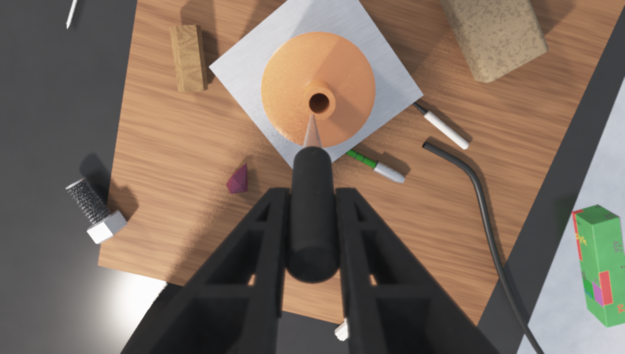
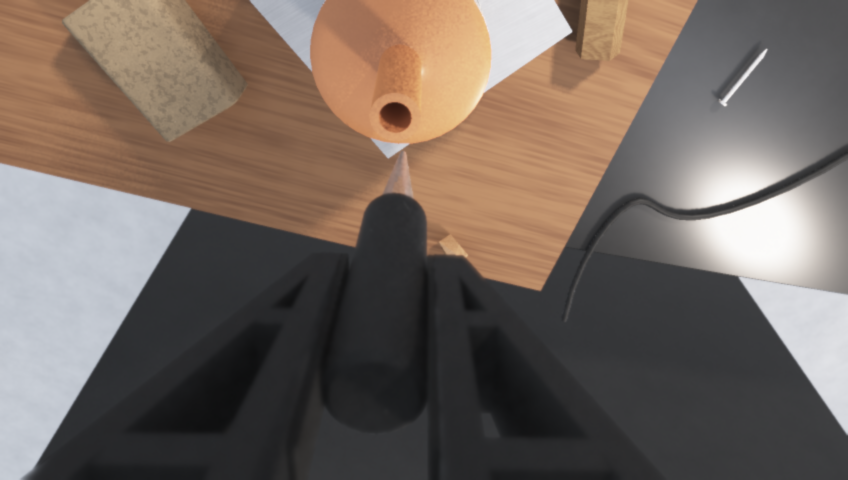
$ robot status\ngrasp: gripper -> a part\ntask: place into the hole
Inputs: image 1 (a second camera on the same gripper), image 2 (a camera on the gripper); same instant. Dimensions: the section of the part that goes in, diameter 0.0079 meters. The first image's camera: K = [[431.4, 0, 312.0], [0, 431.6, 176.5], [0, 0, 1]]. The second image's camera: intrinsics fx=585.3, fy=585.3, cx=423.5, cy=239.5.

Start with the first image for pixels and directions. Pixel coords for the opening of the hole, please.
(319, 103)
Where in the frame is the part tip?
(312, 115)
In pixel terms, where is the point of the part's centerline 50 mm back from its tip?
(312, 174)
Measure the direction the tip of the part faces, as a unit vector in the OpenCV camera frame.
[0.00, -0.47, 0.89]
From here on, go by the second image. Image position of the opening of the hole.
(395, 117)
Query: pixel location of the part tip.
(402, 154)
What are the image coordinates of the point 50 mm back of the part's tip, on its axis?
(392, 239)
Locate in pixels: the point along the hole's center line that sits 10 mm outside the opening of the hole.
(393, 133)
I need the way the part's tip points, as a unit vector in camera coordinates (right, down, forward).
[0.00, -0.42, 0.91]
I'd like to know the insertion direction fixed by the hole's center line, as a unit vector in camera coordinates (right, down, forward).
[0.00, -0.58, 0.81]
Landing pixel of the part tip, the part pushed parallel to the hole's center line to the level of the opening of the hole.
(405, 113)
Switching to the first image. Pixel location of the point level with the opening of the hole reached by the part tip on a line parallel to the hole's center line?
(312, 106)
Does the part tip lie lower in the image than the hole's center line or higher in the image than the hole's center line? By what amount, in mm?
Lower, 1.3 mm
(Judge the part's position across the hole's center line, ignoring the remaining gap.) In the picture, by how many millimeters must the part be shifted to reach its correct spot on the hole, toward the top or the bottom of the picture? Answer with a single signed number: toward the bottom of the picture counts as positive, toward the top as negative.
-1.3 mm
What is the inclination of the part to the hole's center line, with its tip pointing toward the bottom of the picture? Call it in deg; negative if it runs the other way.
-11
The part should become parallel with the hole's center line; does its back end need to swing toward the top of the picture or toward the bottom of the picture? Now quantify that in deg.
Up, 11°
